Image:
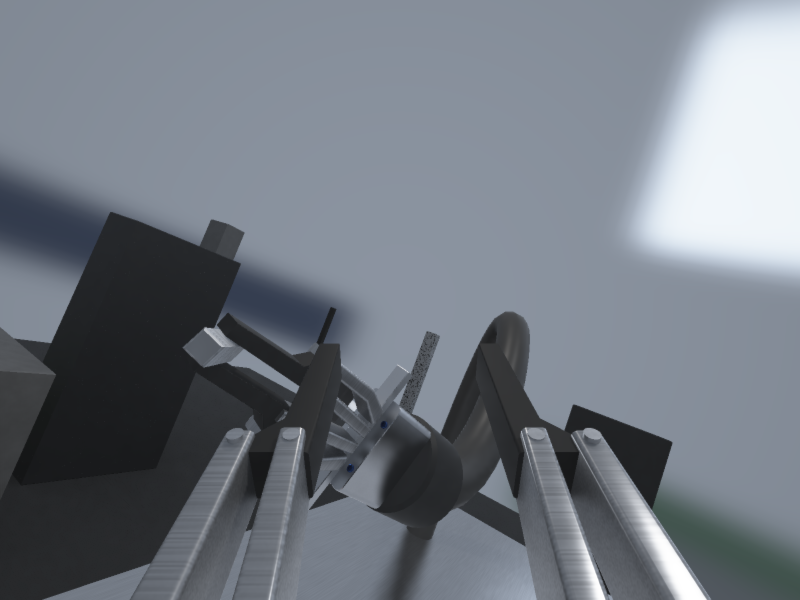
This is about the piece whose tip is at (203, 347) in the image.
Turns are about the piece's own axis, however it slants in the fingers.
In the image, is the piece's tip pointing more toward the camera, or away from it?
Toward
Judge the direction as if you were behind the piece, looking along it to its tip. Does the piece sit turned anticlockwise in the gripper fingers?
Yes
